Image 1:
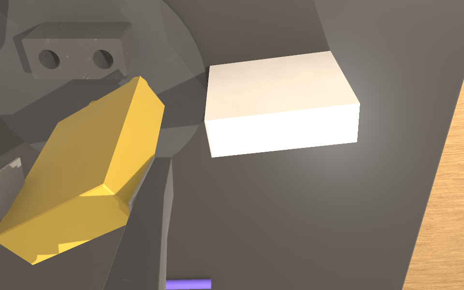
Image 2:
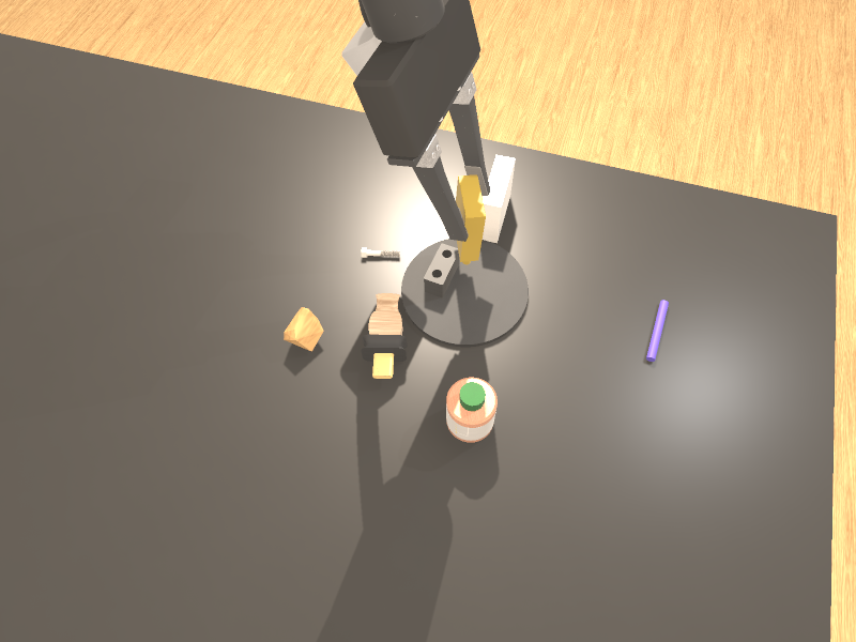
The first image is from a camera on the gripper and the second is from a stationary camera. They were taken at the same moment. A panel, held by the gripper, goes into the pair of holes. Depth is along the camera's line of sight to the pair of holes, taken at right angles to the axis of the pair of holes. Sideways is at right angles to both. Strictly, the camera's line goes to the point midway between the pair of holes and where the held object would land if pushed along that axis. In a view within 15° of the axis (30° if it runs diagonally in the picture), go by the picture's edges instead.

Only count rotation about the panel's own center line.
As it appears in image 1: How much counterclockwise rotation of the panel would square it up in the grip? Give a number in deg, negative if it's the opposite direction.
-30

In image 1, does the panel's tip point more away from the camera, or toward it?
away

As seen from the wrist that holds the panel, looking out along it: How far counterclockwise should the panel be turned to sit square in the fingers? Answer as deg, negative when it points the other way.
-30

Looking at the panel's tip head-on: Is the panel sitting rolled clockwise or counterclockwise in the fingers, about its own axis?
clockwise

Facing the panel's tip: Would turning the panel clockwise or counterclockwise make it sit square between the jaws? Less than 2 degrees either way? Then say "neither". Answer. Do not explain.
counterclockwise
